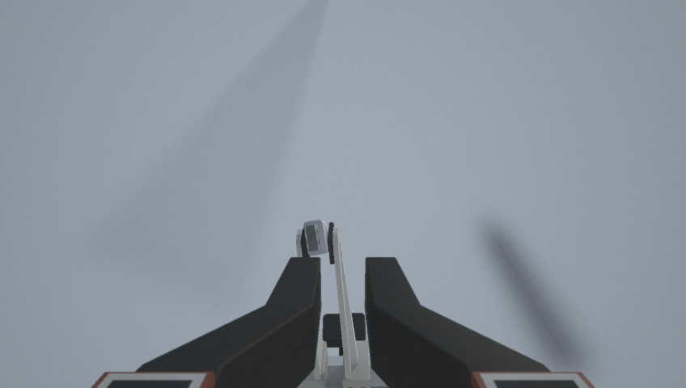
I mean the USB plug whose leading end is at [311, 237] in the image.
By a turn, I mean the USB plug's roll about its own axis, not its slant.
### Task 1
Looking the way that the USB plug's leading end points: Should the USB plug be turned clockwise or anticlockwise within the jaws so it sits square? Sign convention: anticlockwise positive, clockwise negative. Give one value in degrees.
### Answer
7
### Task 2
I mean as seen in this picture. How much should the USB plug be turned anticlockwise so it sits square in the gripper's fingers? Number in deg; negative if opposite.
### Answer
-7
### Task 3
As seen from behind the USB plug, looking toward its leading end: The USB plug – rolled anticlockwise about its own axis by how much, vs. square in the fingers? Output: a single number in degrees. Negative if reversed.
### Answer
-7
